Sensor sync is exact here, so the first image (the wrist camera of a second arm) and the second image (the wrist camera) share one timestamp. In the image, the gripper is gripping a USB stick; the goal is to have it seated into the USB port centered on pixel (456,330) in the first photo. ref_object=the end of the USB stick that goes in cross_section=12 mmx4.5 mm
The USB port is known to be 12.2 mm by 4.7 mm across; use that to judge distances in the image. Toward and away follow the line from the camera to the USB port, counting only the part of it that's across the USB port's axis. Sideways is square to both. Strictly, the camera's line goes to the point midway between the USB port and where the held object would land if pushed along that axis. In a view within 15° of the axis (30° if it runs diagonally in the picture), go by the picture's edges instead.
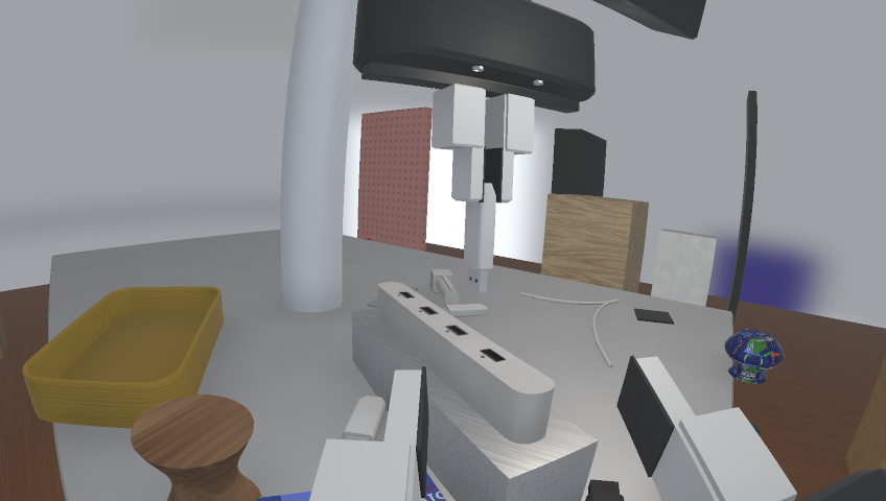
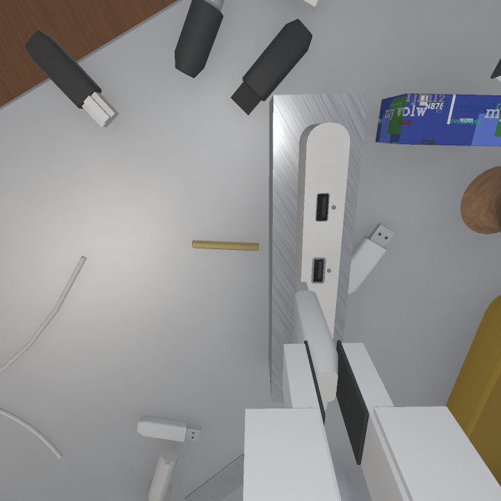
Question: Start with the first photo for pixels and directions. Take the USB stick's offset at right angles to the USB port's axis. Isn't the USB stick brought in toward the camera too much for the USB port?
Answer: No

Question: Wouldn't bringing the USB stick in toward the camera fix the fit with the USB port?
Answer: Yes

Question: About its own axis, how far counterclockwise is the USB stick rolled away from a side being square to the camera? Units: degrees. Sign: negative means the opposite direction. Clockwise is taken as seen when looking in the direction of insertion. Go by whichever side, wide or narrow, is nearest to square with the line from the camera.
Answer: 33.1

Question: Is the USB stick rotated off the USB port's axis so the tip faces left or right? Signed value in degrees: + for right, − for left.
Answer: 1.1

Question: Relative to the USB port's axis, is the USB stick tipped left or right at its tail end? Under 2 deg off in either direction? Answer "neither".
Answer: neither

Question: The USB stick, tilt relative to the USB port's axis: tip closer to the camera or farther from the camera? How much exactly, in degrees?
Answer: 1.8 deg closer

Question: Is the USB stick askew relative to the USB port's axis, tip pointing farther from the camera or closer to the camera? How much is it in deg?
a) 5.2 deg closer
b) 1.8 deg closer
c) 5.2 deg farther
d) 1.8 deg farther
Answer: b

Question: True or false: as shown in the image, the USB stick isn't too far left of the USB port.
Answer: True
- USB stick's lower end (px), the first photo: (476, 290)
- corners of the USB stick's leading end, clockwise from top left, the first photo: (466, 288), (474, 287), (486, 292), (479, 293)
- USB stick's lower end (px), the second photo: (300, 293)
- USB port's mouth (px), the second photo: (318, 270)
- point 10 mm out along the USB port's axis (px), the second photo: (322, 279)
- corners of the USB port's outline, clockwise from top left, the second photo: (314, 259), (324, 259), (322, 281), (313, 281)
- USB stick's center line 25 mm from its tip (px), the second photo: (309, 327)
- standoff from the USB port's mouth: 19.1 mm
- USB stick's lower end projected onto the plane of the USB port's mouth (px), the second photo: (295, 275)
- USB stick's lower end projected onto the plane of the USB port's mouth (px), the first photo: (473, 325)

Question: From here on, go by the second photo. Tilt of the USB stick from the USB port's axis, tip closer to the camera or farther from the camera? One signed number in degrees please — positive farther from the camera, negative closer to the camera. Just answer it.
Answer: -2.0
